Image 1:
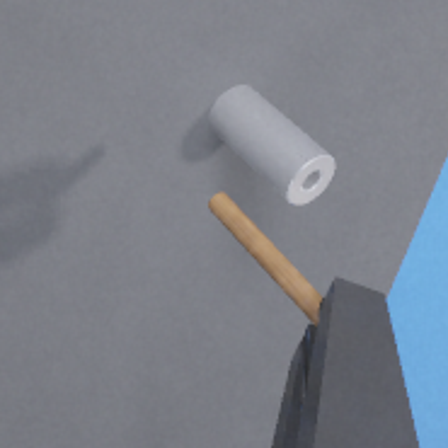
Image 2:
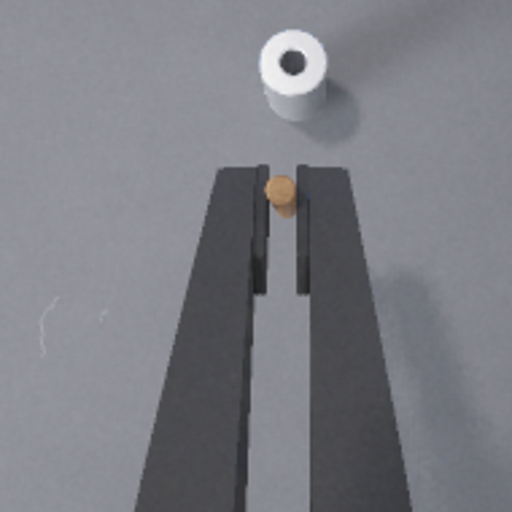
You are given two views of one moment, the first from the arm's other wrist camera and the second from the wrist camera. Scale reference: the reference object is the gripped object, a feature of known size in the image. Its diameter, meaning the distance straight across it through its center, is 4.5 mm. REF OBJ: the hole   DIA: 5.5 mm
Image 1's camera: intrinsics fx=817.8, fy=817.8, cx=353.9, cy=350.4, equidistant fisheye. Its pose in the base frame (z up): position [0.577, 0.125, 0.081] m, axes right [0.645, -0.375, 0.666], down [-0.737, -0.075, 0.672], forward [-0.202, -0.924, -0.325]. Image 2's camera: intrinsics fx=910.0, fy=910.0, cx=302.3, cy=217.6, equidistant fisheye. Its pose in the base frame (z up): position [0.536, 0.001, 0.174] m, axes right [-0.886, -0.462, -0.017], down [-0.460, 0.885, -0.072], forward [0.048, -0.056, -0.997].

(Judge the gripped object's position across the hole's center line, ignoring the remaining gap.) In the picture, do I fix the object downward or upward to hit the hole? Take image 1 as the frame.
Fix it upward in the picture.
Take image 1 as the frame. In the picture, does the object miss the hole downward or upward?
It misses downward in the picture.
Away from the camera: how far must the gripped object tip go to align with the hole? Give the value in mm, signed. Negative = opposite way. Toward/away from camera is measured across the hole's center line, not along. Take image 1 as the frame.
25.4
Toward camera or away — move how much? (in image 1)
25.4 mm away from the camera.
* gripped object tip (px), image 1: [216, 200]
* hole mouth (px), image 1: [312, 181]
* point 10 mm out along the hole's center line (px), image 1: [341, 207]
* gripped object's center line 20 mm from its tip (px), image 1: [276, 265]
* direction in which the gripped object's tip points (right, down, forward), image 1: [-0.64, -0.69, 0.34]
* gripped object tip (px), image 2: [287, 207]
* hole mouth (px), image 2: [293, 61]
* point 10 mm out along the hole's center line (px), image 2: [291, 49]
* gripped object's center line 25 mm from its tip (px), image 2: [284, 200]
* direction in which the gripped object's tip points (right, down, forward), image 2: [0.00, 0.04, 1.00]
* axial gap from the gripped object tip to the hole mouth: 1.4 mm
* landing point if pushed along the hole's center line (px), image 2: [287, 207]
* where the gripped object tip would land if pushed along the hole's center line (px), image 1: [212, 196]
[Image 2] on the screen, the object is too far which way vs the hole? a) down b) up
a
